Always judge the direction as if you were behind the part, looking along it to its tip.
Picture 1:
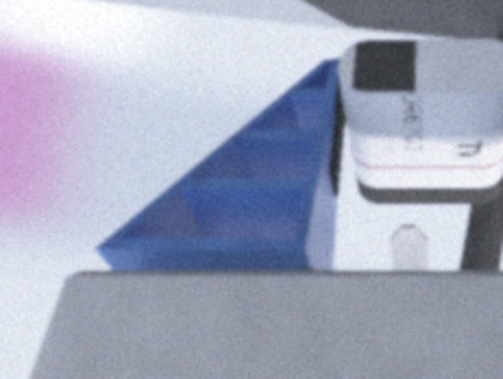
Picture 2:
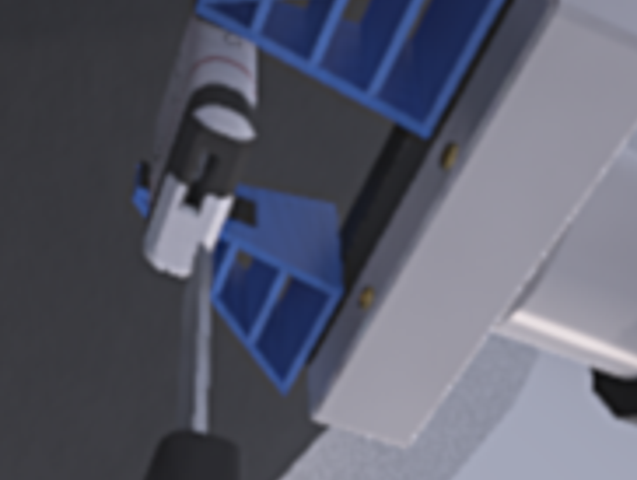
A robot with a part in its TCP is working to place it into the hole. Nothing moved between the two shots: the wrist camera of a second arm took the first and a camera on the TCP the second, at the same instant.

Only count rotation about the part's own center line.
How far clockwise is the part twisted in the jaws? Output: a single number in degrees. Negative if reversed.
17

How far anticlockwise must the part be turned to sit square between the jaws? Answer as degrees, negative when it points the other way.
17
